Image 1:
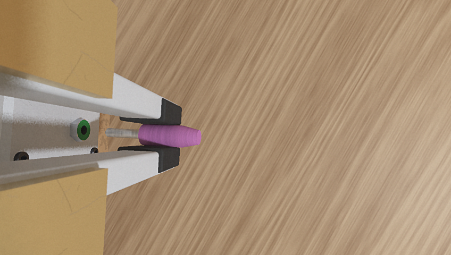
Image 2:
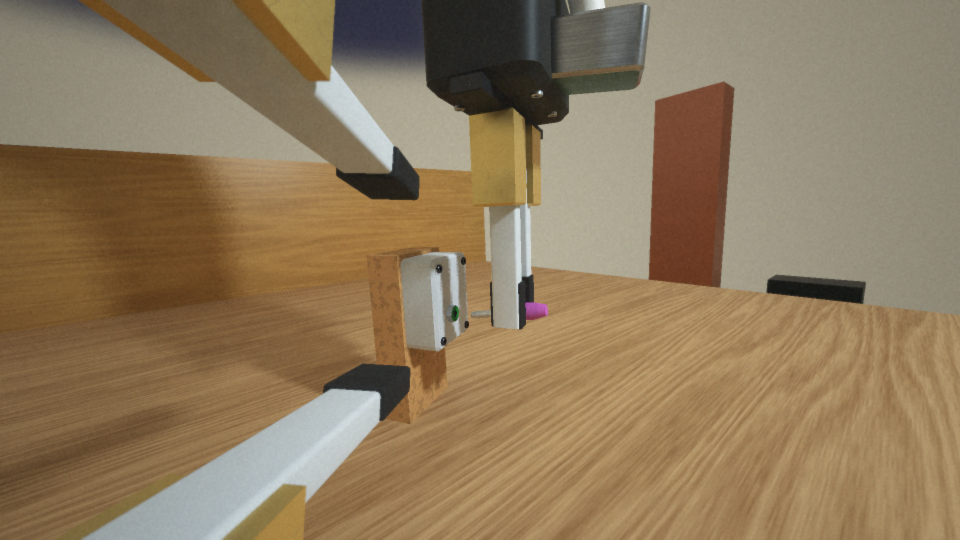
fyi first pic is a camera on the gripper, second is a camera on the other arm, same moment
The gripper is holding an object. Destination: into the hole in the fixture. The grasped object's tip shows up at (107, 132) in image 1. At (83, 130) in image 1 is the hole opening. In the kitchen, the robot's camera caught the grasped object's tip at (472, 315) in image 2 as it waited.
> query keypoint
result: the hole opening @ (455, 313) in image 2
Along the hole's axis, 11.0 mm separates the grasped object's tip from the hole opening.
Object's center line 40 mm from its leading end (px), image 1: (192, 137)
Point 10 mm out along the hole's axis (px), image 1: (105, 131)
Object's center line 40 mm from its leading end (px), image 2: (541, 310)
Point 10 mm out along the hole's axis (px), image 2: (470, 314)
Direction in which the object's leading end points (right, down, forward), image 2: [-0.90, 0.12, 0.42]
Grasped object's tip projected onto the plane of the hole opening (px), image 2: (454, 313)
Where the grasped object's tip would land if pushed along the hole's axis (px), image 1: (83, 131)

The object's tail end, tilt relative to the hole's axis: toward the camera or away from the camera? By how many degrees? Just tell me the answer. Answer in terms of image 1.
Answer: Toward, 8 deg

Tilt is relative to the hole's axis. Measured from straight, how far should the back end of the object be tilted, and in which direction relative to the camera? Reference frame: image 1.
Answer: 8°, away from the camera

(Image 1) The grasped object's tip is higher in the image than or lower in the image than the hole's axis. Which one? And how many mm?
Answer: Lower, 0.6 mm

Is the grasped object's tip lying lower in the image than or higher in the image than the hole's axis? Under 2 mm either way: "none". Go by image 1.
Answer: none

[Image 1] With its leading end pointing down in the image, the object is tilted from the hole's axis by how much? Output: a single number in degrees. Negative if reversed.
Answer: -1

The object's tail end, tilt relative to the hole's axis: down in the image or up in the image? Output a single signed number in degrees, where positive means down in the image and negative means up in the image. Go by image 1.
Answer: 1

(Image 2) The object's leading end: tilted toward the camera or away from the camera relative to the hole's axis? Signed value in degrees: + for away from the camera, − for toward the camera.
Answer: 3

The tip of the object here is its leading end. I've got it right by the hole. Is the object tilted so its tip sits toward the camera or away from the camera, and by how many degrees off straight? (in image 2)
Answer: Tip away from the camera, 3°
